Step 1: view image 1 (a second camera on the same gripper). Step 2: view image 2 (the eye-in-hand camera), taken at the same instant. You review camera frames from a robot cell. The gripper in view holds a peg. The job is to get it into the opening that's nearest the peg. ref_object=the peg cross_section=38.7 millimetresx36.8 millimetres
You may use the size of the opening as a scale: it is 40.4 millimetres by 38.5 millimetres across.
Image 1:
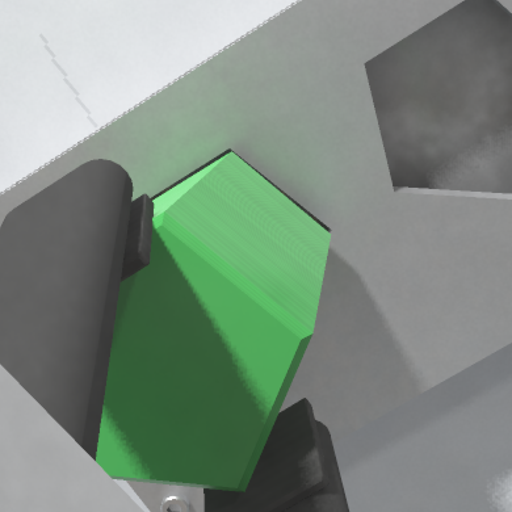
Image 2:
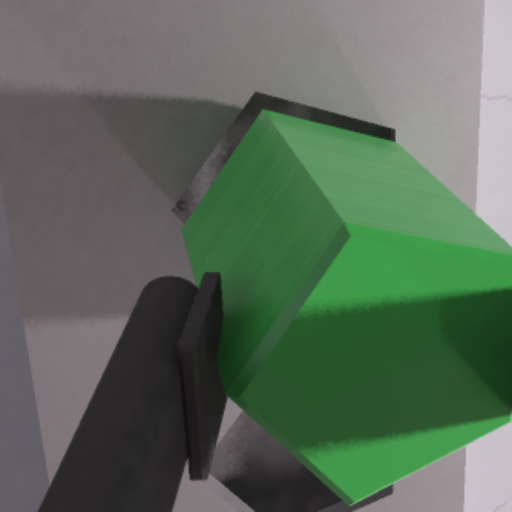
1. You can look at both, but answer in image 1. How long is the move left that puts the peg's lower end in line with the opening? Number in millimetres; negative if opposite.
+0.4
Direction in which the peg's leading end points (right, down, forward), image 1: [0.06, -0.21, 0.98]
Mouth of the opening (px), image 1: [225, 255]
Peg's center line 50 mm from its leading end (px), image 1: [166, 354]
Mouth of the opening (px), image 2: [299, 201]
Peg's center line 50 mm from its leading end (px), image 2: [387, 347]
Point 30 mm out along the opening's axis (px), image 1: [208, 316]
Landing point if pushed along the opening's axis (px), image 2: [301, 207]
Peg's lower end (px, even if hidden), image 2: [303, 213]
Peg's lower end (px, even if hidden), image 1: [227, 256]
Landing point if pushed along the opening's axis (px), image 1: [228, 251]
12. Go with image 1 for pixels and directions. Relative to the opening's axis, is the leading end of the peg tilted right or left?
Right
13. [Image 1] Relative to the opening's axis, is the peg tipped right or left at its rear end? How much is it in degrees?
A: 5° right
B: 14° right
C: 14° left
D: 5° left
D
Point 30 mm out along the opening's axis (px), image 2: [322, 275]
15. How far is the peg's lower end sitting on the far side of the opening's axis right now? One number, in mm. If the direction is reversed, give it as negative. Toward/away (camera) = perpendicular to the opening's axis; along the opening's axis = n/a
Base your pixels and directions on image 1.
-1.1
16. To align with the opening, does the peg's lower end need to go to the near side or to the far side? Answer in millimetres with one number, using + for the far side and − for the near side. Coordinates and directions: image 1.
+1.1
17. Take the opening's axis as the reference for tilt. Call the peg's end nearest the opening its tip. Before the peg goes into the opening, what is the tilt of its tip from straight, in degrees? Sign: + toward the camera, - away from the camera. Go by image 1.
-2°
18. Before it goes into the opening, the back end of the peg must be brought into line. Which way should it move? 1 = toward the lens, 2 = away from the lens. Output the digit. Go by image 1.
2
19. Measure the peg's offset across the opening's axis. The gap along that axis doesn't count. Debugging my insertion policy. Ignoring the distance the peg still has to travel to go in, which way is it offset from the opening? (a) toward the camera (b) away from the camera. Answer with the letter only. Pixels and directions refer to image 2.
b
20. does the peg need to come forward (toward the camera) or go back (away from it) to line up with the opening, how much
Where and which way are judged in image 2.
forward, 1.2 mm
